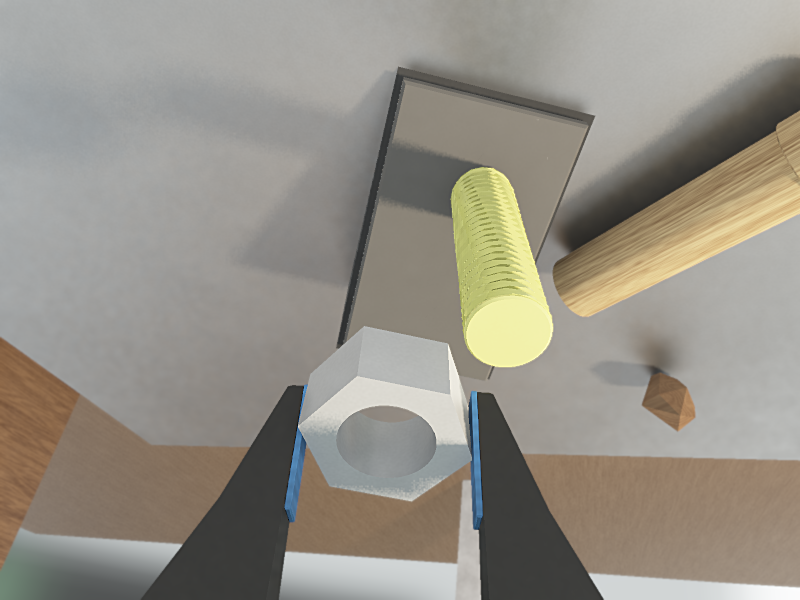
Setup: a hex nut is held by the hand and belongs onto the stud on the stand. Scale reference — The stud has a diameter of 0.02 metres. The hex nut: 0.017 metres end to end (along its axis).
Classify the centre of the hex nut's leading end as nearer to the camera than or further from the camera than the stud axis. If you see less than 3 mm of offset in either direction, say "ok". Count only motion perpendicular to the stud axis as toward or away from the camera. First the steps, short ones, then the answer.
Leading end at (390, 389), stud at (508, 334)
Gap along the axis ≈ 1.8 mm
Pushed straight on, it lands at (390, 384)
Its miss has a component of 44.9 px further from the camera
Scale that way ≈ 3.52 px/mm
Offset = 44.9 / 3.52 = 12.8 mm
Final answer: Further

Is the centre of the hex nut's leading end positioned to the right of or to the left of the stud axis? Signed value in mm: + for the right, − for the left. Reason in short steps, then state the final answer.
Leading end at (390, 389), stud at (508, 334)
Gap along the axis ≈ 1.8 mm
Pushed straight on, it lands at (390, 384)
Its miss has a component of 119.8 px to the left
Scale that way ≈ 4.46 px/mm
Offset = 119.8 / 4.46 = 26.9 mm
Final answer: -26.9
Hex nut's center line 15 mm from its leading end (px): (386, 436)
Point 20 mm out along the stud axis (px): (519, 395)
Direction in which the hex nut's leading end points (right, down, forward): [0.03, -0.54, 0.84]
